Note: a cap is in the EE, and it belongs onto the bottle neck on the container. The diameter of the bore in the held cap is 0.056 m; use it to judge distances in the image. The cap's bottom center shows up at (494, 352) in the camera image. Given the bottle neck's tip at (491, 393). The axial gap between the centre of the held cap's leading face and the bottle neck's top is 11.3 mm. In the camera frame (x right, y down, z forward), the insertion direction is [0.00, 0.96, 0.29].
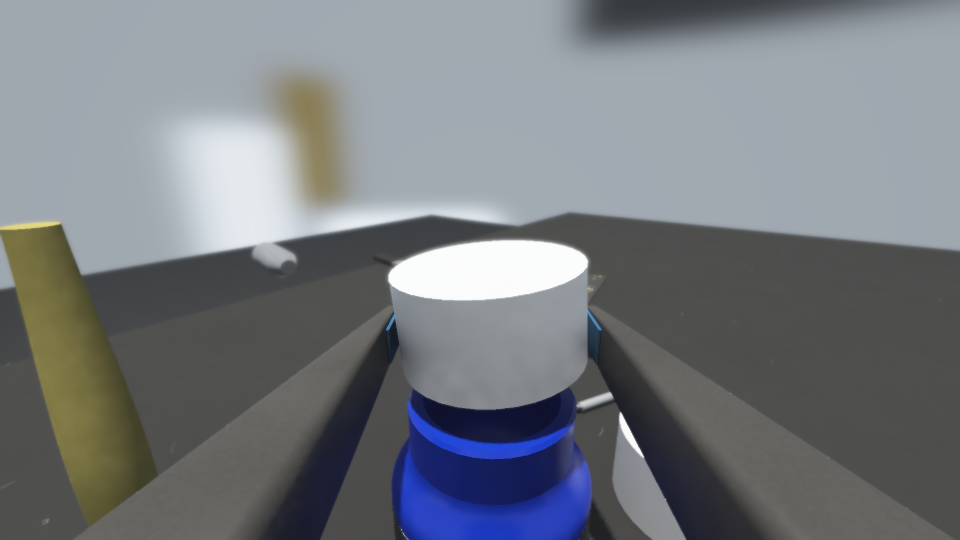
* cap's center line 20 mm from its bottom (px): (489, 296)
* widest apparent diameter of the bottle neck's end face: 162 px
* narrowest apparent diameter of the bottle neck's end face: 98 px
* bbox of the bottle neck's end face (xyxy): [411, 354, 573, 452]
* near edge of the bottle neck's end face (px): (490, 452)
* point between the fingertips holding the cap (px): (491, 319)
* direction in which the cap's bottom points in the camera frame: [0.08, 0.95, 0.29]
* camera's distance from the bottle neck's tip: 13.2 cm
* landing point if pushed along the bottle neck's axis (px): (493, 382)
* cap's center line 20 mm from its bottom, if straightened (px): (495, 296)
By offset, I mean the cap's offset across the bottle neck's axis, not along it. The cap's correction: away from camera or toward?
Toward the camera.
